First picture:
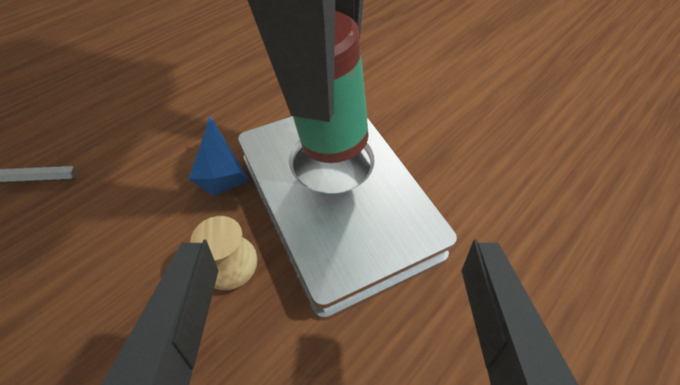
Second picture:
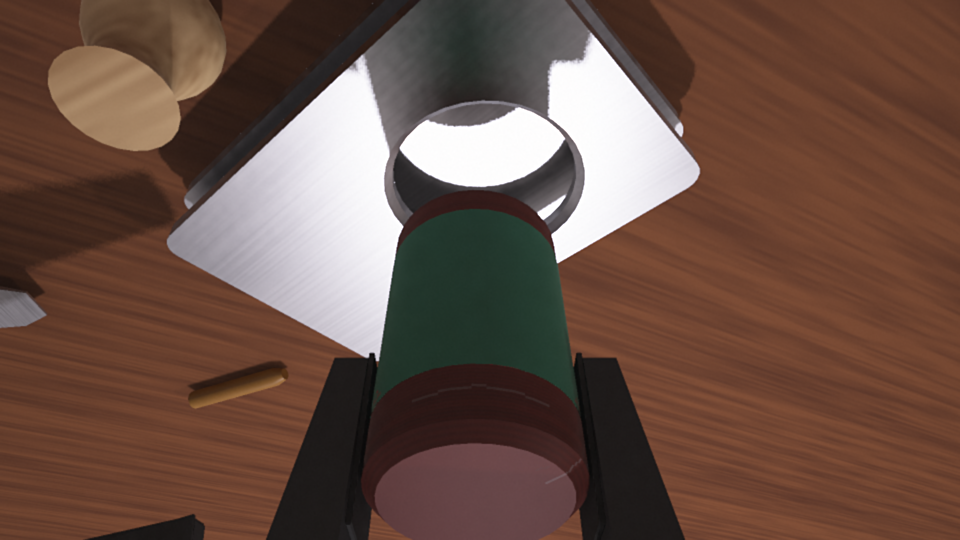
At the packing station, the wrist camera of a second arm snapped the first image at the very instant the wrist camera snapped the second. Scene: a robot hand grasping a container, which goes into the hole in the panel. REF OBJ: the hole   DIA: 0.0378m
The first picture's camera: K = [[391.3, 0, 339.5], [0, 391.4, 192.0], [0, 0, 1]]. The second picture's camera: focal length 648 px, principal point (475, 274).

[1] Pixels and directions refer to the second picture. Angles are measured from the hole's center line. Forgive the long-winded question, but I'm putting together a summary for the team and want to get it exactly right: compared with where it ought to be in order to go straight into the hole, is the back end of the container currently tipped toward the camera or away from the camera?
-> Toward
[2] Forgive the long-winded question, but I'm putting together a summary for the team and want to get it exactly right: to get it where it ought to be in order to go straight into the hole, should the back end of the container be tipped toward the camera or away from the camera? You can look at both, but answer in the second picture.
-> Away
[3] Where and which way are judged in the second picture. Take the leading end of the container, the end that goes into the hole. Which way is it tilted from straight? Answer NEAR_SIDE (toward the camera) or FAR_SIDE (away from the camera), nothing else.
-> FAR_SIDE
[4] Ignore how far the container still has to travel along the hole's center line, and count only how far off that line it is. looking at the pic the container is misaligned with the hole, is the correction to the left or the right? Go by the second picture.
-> to the right
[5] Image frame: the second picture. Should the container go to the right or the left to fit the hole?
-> It should go to the right.
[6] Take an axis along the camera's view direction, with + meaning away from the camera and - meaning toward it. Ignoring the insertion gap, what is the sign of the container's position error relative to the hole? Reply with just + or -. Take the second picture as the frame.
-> +
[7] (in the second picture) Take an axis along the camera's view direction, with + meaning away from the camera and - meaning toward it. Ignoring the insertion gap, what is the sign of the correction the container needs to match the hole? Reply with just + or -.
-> -
